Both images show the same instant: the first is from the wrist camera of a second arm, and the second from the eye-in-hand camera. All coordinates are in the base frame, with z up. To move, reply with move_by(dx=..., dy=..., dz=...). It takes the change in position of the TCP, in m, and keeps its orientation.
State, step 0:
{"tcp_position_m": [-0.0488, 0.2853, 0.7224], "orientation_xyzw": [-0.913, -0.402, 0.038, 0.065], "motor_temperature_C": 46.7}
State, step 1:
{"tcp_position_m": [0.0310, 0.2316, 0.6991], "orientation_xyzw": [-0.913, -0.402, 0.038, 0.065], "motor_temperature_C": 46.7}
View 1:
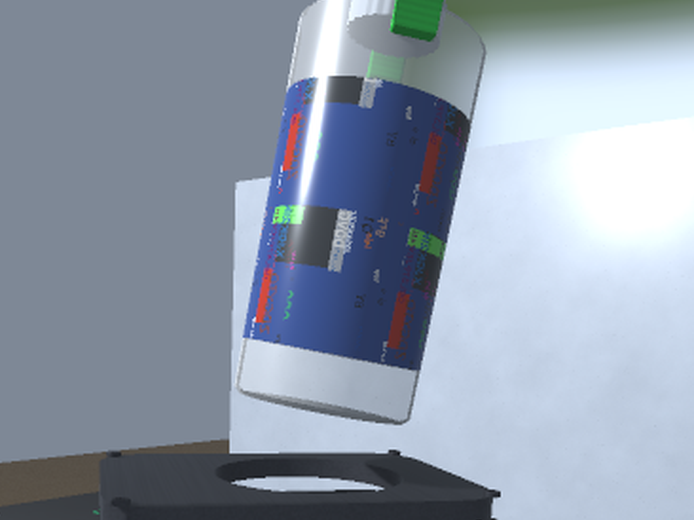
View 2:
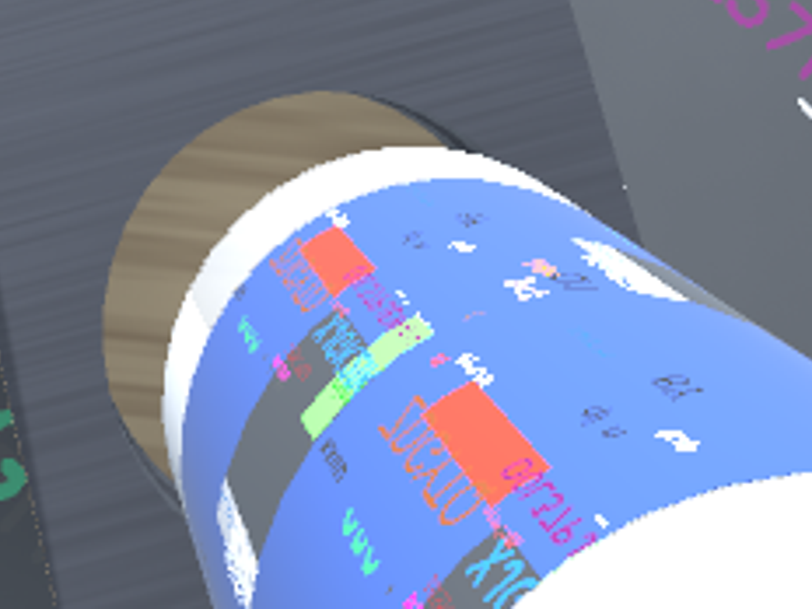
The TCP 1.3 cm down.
move_by(dx=0.0000, dy=0.0000, dz=-0.0130)
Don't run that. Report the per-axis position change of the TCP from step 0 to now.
[0.0798, -0.0537, -0.0233]
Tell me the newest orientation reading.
[-0.913, -0.402, 0.038, 0.065]
